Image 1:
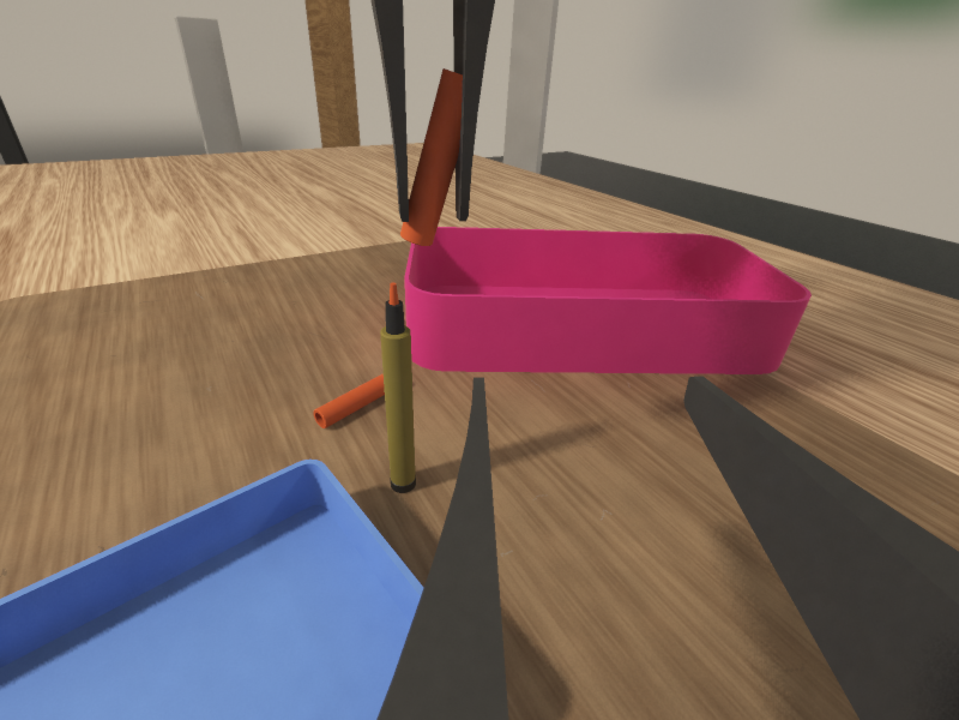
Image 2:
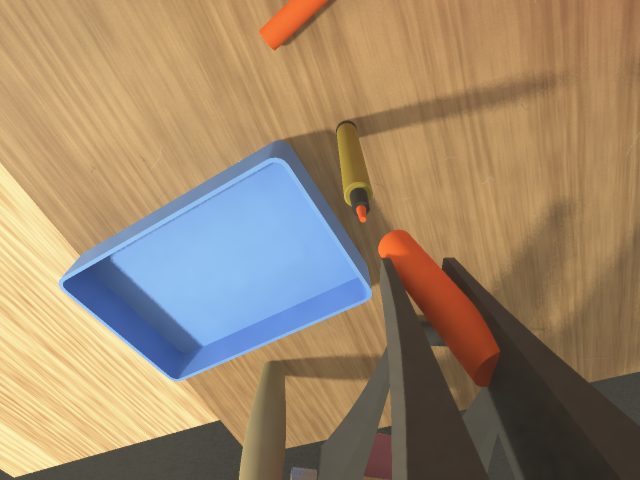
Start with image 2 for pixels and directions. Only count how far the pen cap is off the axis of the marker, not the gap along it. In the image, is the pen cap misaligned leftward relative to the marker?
No
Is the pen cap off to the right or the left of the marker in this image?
The right
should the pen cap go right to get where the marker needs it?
no
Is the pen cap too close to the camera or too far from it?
Too far
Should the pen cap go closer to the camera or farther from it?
Closer
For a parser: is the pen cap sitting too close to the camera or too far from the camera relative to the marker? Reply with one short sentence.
It is too far from the camera.
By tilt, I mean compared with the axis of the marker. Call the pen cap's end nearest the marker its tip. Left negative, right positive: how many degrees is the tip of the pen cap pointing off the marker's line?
-16°
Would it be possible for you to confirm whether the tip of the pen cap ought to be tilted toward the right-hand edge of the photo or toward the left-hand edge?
It ought to be tilted toward the right-hand edge.
